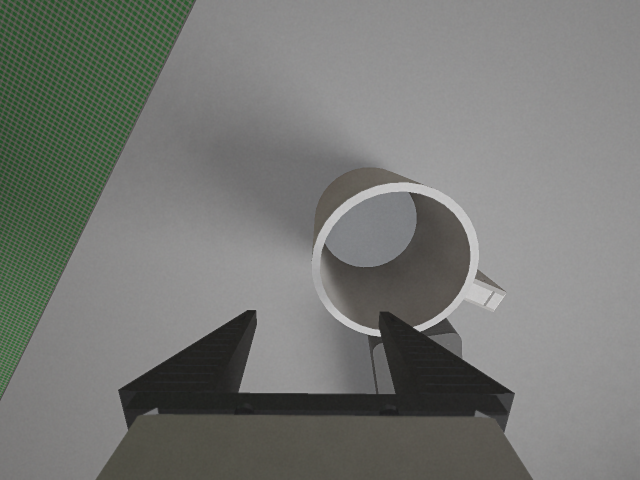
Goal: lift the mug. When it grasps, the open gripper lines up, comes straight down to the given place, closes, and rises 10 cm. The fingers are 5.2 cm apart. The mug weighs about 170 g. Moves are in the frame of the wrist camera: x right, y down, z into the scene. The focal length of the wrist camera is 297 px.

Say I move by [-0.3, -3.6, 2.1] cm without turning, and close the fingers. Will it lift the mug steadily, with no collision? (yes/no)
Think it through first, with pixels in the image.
Open fingertips: [259, 233] and [364, 235]
Their height above the table: 5.3 cm
Way in: clear.
The fingers overlap it by 2.4 cm from their tips.
Width at the pads: 0.5 cm
Once gripped, the pads press on it head-on.
Weight: about 170 g
Center of mass: [385, 239], 4.0 cm horizontally from the middle of where it's gripped
The pads can hold that.
Answer: yes

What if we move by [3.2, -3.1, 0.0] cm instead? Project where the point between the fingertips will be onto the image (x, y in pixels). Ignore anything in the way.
[393, 243]

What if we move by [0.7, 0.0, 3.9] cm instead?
[331, 299]

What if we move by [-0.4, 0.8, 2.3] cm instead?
[309, 321]
